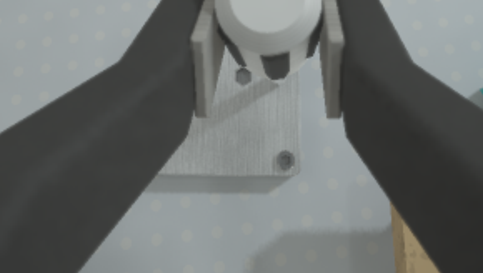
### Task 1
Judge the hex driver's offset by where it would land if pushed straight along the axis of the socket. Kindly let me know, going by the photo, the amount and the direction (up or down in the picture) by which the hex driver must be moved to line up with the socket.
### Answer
Up, 1.1 mm
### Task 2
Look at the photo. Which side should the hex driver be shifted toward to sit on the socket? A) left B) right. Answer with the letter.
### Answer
A
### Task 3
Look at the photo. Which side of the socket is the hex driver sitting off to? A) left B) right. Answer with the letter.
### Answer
B
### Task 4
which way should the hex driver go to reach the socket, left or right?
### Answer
left
